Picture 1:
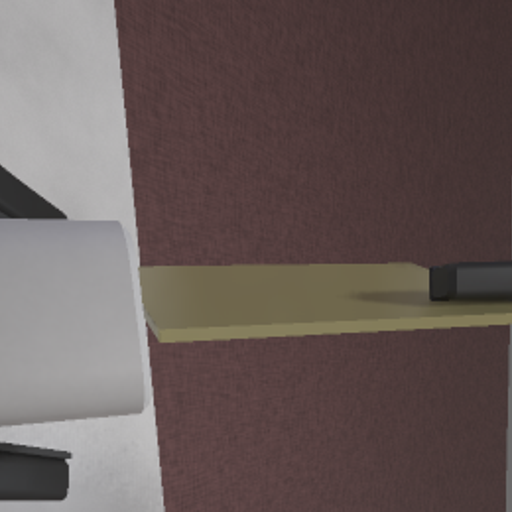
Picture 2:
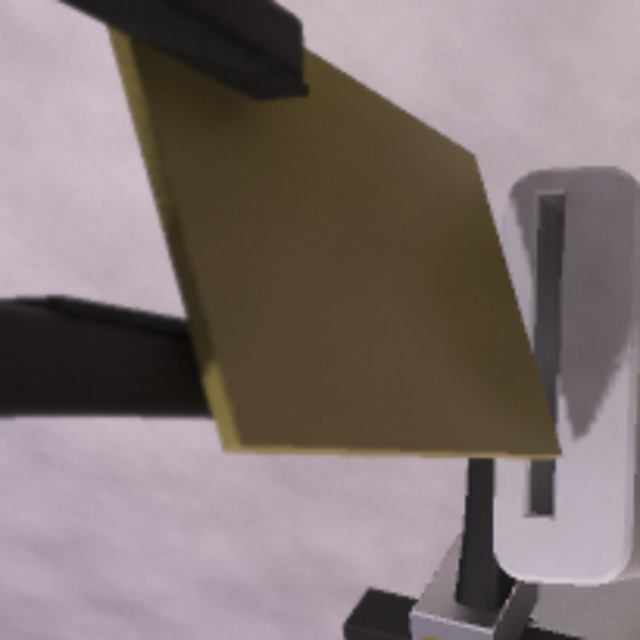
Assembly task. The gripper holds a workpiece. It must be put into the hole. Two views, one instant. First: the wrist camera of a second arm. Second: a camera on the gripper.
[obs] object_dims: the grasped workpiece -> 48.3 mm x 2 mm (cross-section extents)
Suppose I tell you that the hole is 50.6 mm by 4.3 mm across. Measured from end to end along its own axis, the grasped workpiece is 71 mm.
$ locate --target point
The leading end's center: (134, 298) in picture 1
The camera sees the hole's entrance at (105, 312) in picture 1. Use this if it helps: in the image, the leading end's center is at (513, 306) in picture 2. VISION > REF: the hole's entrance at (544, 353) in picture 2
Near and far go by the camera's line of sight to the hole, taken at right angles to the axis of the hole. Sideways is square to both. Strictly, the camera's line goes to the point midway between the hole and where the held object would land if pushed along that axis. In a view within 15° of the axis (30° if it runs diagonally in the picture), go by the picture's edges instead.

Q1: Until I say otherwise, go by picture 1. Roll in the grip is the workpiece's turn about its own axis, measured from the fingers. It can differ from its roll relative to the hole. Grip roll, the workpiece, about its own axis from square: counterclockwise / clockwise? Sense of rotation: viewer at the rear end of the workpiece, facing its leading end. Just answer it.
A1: counterclockwise

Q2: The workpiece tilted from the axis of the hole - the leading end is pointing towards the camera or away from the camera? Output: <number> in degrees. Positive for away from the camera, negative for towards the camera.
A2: 2

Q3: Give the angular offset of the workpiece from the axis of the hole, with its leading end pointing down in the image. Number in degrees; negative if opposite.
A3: 0

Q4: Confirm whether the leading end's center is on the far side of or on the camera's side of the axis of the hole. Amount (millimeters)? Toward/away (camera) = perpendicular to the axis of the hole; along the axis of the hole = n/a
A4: far side, 6.5 mm

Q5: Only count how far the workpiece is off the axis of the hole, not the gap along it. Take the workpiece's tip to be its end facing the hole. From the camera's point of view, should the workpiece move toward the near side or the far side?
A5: Toward the near side.

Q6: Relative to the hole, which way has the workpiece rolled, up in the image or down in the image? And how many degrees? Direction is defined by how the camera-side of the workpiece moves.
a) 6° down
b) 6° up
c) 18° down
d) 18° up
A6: c
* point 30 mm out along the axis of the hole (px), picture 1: (272, 307)
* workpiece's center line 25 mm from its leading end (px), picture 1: (267, 294)
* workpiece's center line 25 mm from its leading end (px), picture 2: (429, 276)
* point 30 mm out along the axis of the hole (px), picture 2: (451, 318)
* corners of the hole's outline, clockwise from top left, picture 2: (537, 194), (562, 192), (551, 514), (526, 513)
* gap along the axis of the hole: 6.1 mm
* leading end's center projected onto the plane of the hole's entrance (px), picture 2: (530, 313)
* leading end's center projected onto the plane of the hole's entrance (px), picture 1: (99, 299)
